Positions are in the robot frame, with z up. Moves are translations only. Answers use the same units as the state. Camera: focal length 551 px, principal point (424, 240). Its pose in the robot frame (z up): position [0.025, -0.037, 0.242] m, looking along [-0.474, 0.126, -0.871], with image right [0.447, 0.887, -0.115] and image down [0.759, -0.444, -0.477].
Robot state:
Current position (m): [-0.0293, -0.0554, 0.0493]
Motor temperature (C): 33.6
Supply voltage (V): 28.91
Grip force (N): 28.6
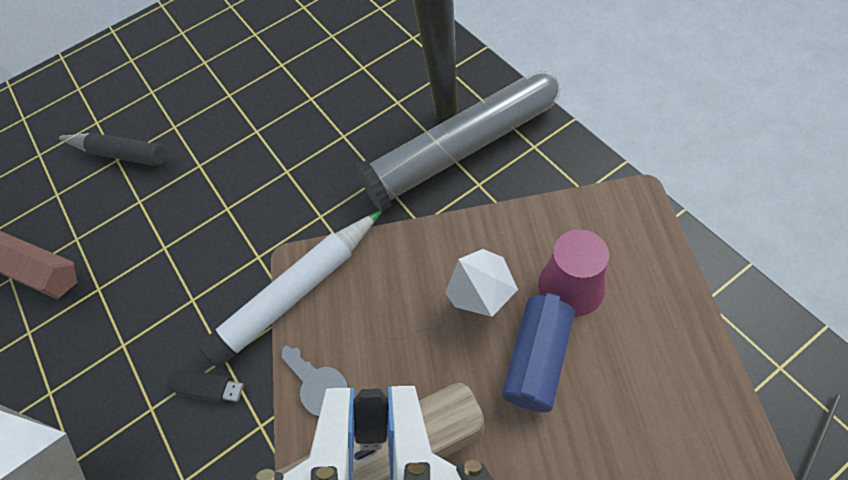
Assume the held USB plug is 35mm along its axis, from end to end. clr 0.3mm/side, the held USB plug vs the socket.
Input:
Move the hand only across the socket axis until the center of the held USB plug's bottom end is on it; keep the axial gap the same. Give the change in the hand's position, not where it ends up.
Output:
[-0.0017, -0.0043, 0.0000]
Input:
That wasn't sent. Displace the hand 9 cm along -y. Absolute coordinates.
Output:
[-0.0293, -0.1454, 0.0493]
